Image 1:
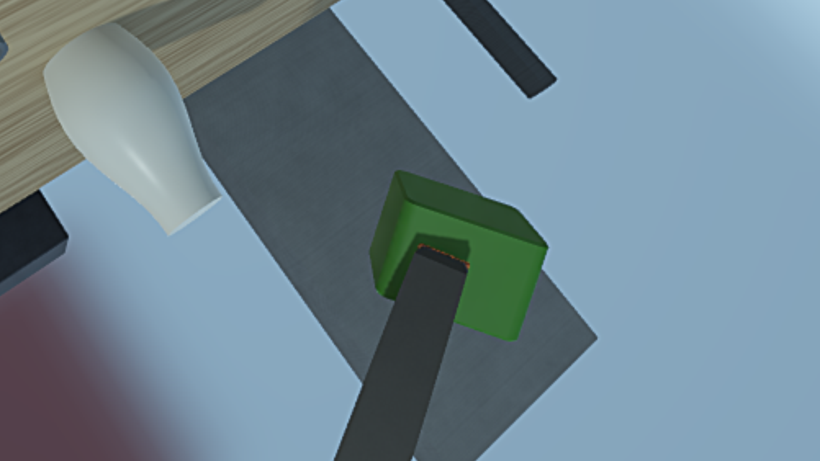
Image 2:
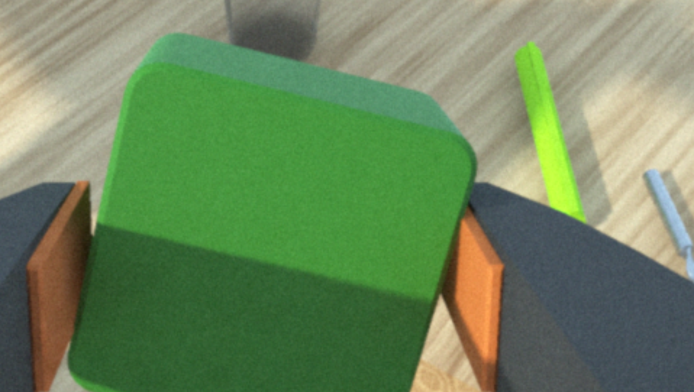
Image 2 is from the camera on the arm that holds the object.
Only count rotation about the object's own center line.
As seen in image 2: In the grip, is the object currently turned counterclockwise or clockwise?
Clockwise

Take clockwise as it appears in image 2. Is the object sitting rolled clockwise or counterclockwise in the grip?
Clockwise

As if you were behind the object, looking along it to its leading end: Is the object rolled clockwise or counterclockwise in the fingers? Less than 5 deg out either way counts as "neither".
Clockwise

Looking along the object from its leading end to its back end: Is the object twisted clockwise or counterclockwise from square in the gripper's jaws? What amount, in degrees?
Counterclockwise, 14 deg
